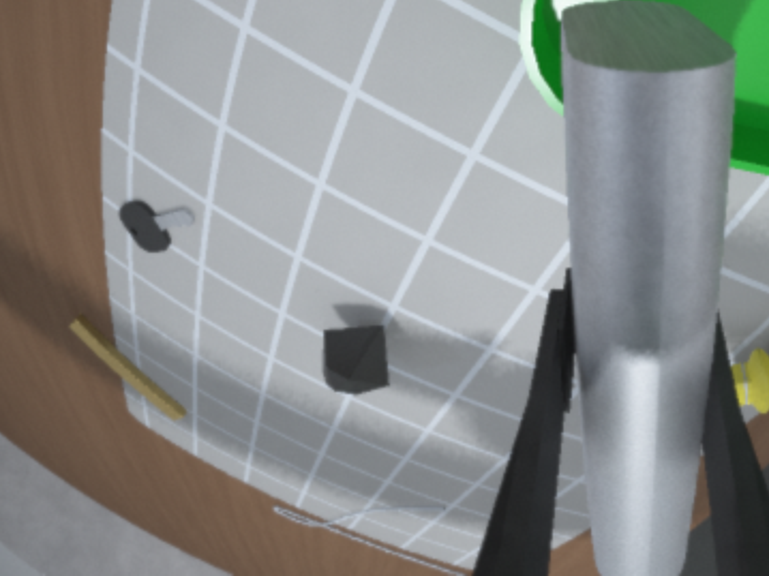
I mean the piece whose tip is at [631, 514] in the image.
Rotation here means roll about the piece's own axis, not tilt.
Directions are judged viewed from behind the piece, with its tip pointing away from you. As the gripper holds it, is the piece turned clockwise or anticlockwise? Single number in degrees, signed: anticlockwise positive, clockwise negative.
7.8
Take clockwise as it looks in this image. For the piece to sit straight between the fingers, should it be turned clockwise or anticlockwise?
Clockwise
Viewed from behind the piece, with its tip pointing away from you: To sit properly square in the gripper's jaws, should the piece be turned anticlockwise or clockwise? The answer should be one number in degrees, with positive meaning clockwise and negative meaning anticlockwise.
7.8
